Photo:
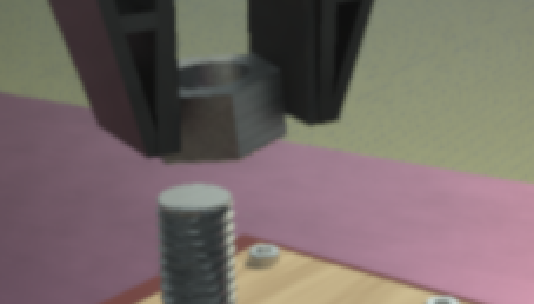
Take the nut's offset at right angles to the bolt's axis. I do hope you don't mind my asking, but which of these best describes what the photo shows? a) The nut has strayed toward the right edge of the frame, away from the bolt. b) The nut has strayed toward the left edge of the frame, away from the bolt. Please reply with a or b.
a
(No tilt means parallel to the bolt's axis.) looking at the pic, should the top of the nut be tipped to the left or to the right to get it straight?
right
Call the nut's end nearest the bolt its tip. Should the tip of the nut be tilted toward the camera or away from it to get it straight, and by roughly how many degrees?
Toward the camera, 2°
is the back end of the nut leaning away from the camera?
no
